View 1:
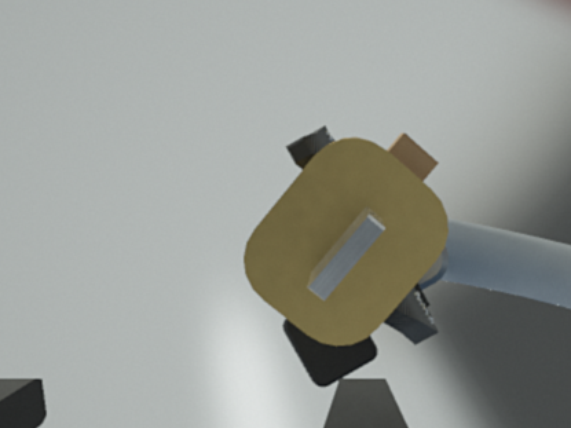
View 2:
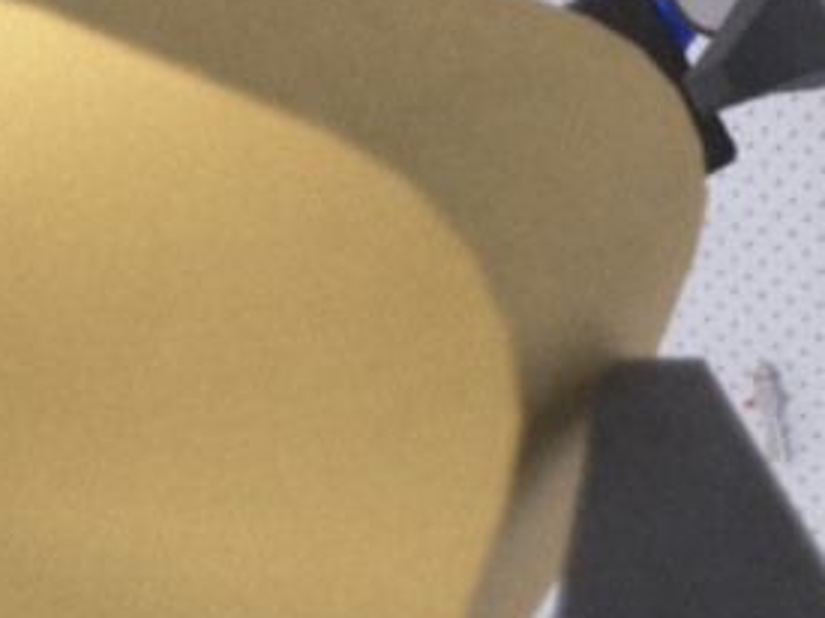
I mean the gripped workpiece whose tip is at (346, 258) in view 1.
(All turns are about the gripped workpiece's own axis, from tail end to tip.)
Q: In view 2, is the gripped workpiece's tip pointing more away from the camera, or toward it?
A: Away
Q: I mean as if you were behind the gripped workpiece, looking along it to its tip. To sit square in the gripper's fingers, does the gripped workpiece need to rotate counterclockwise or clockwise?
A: Counterclockwise
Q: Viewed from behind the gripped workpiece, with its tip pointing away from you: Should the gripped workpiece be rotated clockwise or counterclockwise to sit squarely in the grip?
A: Counterclockwise
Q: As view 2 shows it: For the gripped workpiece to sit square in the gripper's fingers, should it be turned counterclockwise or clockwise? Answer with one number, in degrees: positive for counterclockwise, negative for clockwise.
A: 21
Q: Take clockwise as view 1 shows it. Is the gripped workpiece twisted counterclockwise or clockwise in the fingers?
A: Counterclockwise
